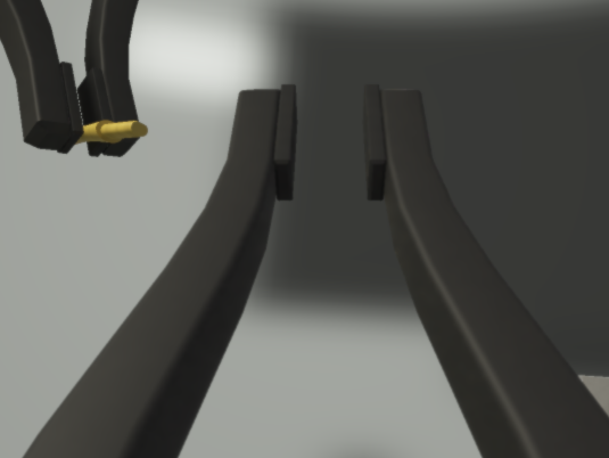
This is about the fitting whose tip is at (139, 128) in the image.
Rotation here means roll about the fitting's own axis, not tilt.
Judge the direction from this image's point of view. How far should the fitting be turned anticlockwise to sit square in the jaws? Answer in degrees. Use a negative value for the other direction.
17.8

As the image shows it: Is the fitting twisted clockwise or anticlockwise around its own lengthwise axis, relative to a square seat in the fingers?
clockwise

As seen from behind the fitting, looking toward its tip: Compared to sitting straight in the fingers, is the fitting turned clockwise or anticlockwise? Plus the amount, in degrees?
17.8 degrees anticlockwise

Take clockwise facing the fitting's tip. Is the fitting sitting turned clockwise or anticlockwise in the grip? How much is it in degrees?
17.8 degrees clockwise
